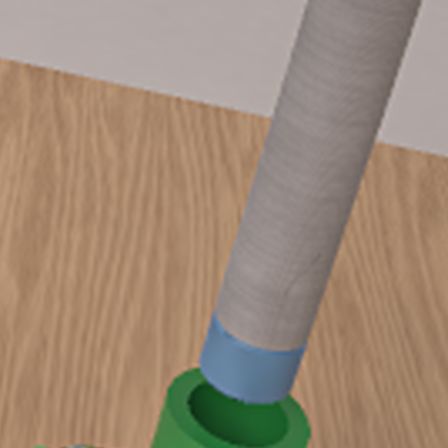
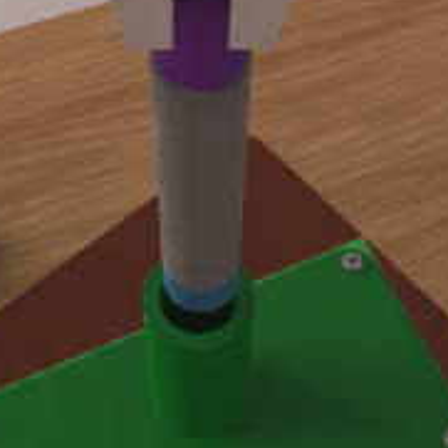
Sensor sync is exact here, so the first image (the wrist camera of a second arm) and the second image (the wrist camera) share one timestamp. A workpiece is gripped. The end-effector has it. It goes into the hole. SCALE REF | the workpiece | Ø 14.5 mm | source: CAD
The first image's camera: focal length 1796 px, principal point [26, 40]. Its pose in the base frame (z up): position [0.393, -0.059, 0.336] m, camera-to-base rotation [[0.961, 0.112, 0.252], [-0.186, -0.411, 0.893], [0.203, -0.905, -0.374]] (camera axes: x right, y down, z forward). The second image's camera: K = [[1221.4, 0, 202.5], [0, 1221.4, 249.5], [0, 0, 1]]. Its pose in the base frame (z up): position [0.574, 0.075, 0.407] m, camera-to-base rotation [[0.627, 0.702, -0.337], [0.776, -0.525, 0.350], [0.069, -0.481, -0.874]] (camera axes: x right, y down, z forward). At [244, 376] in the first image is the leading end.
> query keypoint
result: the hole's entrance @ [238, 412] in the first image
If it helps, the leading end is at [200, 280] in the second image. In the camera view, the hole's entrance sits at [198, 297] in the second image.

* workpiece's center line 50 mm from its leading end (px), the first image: [335, 90]
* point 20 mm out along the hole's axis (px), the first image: [272, 306]
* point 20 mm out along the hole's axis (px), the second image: [198, 251]
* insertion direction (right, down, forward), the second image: [0.00, 0.45, 0.89]
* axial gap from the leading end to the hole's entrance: 0.0061 m
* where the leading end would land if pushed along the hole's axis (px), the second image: [200, 293]
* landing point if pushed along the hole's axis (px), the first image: [234, 408]
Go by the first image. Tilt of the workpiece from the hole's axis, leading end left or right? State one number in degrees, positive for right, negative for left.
0.0
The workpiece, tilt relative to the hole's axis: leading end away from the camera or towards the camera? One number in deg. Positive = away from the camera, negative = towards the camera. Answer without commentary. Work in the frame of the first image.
0.0
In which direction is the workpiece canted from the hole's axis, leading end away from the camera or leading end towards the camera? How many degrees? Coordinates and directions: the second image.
0.0°
